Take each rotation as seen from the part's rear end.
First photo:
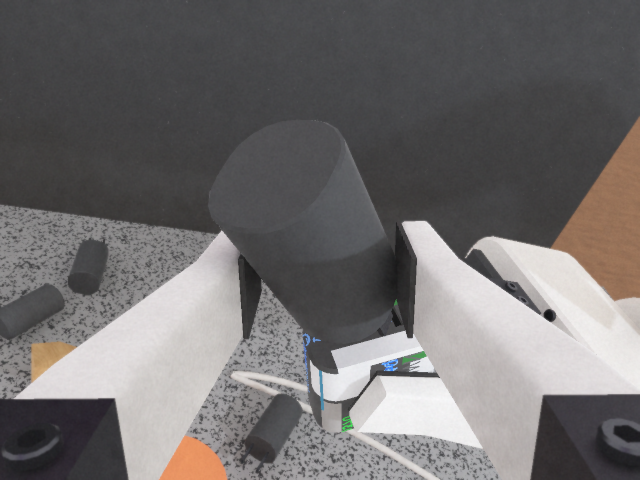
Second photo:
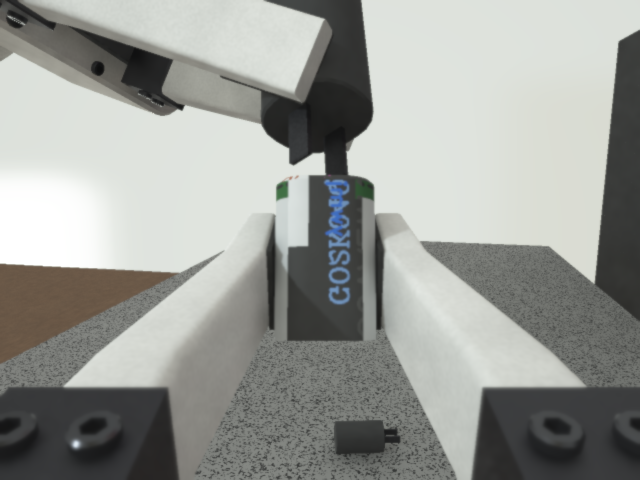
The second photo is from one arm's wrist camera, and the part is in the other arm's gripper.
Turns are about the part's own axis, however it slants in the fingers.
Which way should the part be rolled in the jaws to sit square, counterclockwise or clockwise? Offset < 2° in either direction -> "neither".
counterclockwise
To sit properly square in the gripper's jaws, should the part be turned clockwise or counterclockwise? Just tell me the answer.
counterclockwise
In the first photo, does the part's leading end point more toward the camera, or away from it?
away
